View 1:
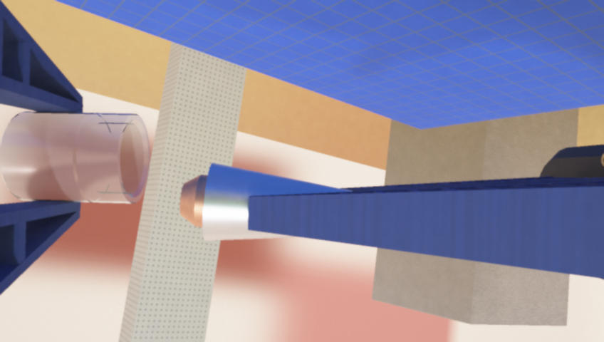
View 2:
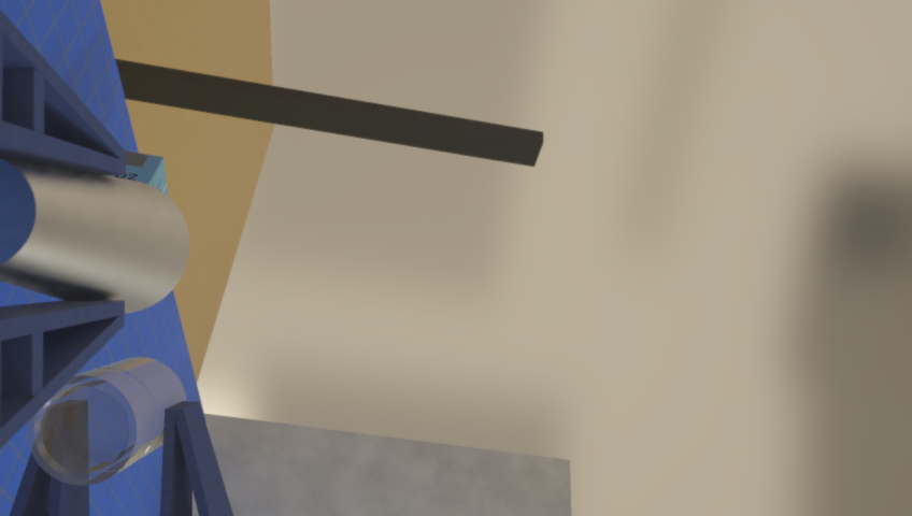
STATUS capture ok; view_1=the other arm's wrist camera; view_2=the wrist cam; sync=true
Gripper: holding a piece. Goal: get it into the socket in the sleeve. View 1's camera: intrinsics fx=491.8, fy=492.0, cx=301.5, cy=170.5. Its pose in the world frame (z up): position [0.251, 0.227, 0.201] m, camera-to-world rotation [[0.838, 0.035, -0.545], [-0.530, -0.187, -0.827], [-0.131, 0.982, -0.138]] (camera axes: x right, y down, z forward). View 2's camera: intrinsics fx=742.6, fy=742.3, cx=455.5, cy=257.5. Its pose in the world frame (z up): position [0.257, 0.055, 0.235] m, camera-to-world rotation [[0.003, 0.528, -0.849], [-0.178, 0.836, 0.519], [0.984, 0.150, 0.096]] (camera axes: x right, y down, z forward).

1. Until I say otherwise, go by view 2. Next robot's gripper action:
Swing the piece's back end 4° toward the bottom of the picture and 5° to the far side, pivoting on its tip. Shift the piece 28.0 mm toward the bottom of the picture and 18.0 mm to the far side. Then slide it straight in.
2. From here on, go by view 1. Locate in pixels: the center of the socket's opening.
(135, 158)
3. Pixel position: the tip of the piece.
(183, 199)
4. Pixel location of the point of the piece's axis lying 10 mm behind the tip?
(219, 202)
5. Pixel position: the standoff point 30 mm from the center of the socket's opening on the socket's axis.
(274, 161)
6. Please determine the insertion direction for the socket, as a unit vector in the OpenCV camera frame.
[-1.00, -0.02, 0.02]
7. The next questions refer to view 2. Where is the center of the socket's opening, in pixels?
(81, 430)
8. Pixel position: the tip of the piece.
(137, 250)
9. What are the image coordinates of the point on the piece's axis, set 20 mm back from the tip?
(86, 238)
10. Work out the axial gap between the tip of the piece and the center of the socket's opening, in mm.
2.2 mm
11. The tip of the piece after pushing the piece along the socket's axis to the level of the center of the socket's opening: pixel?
(143, 250)
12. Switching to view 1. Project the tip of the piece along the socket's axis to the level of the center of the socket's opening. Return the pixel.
(175, 199)
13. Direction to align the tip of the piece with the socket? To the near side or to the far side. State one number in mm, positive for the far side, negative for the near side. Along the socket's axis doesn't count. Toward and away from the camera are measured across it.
-31.9
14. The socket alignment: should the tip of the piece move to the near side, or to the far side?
near side
